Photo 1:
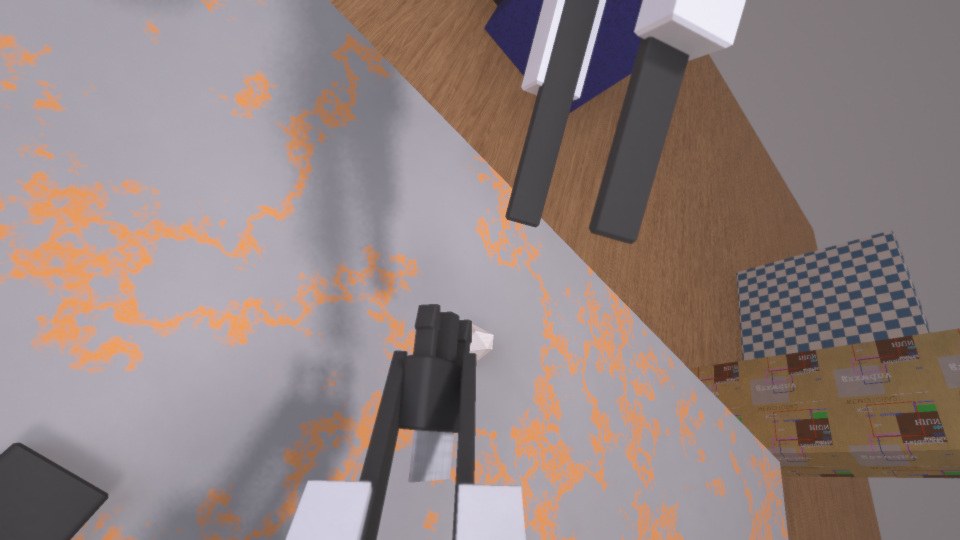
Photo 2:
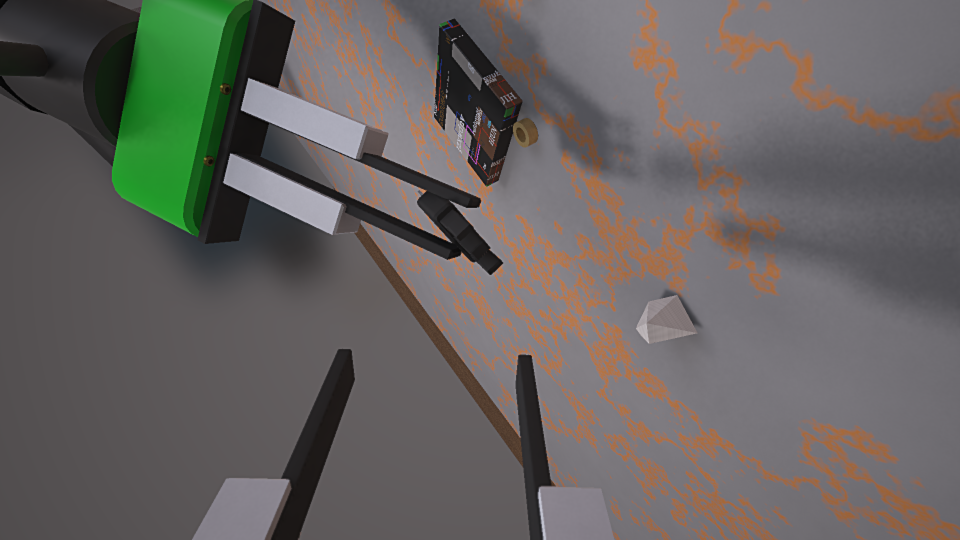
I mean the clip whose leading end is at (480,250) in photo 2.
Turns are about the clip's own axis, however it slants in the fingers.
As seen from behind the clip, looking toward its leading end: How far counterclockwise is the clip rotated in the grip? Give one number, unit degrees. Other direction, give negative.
29
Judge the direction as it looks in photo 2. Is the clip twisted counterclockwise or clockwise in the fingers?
clockwise
